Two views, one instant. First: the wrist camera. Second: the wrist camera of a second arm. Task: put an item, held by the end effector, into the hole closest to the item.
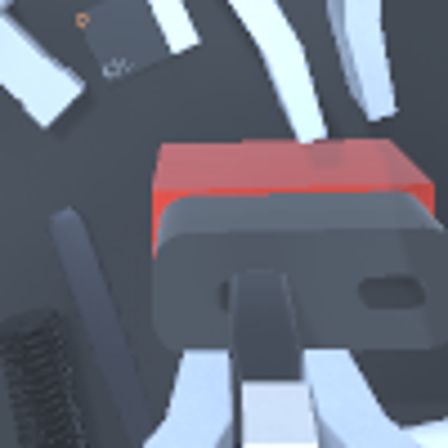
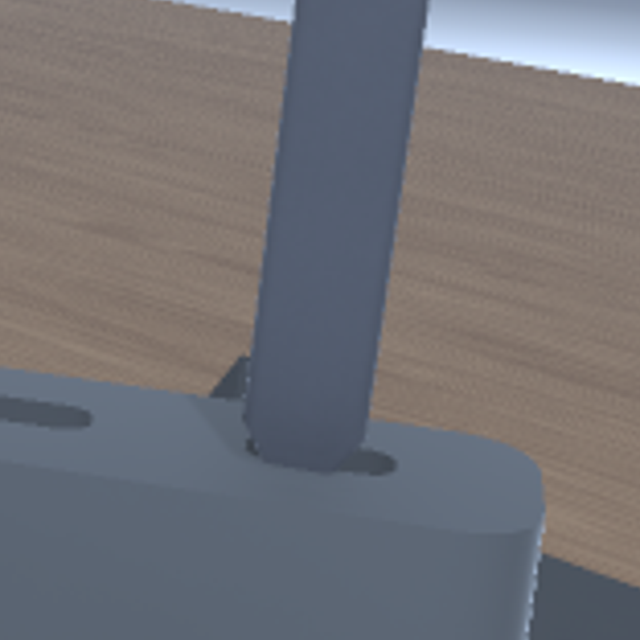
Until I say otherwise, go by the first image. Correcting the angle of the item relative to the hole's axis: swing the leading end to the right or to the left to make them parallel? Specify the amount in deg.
1° left

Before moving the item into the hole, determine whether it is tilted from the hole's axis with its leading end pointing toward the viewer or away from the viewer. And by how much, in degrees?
1° away

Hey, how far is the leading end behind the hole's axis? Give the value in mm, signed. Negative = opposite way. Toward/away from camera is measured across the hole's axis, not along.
-3.9

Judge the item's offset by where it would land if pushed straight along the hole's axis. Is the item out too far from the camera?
No

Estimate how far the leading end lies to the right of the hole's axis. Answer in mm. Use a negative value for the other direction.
2.4

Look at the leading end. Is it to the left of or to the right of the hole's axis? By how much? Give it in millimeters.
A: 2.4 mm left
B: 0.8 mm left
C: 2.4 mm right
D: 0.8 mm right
C

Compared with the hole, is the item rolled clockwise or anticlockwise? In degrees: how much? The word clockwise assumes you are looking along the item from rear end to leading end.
1° clockwise

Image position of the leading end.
[259, 276]

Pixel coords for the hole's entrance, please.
[250, 296]

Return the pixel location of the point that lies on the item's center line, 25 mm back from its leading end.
[261, 309]

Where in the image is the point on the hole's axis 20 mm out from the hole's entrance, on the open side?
[254, 324]

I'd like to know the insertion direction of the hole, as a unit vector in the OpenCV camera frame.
[-0.02, 0.03, 1.00]

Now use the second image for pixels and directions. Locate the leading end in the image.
[298, 464]

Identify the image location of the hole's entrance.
[320, 454]

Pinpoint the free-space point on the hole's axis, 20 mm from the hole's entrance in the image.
[341, 268]

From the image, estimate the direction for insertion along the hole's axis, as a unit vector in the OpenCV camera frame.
[-0.05, 0.97, 0.25]

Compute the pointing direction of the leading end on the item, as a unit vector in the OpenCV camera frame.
[-0.07, 0.96, 0.27]

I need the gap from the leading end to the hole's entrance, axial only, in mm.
0.2

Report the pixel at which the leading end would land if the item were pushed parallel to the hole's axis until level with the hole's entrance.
[298, 467]

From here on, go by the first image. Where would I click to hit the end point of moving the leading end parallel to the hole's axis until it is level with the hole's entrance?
[259, 276]

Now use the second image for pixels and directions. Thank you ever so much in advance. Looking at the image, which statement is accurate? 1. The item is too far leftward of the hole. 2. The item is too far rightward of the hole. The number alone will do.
1

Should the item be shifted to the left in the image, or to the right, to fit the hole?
It should be shifted to the right.
